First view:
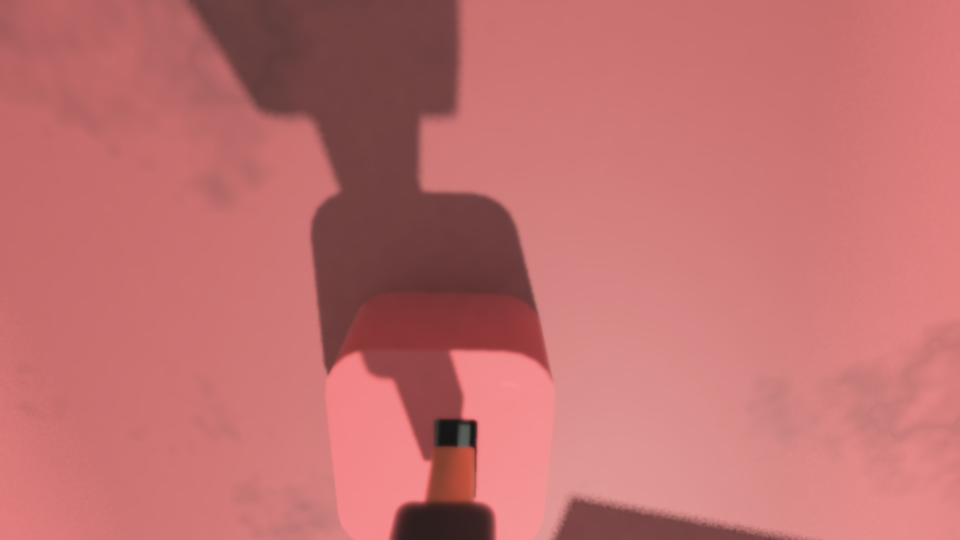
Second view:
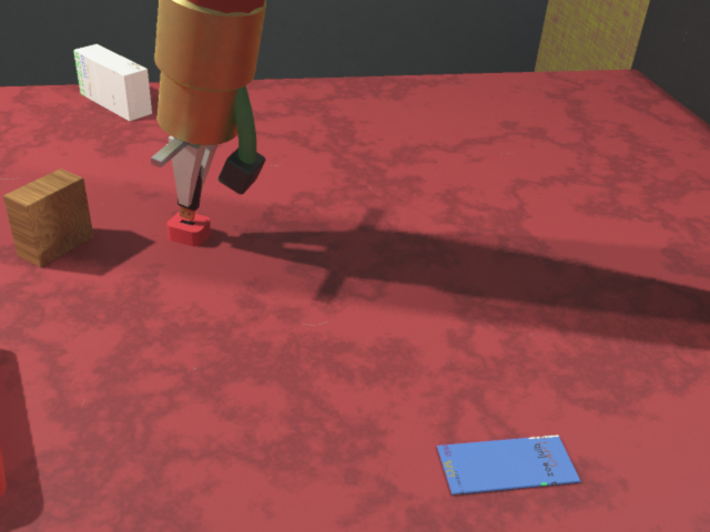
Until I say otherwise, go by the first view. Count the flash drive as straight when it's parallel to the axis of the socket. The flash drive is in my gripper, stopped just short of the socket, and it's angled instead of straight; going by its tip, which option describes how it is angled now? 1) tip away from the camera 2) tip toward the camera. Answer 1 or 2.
1
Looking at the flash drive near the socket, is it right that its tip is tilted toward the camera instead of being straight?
No
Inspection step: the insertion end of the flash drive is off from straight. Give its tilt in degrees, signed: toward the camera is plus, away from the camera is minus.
-9.7°
